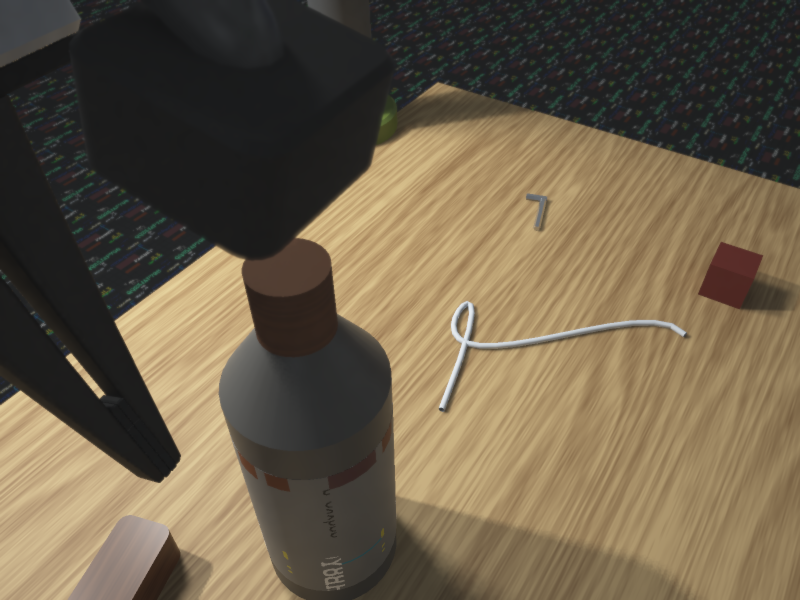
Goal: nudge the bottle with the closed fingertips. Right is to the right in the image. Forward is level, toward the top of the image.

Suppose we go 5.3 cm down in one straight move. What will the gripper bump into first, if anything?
Nothing
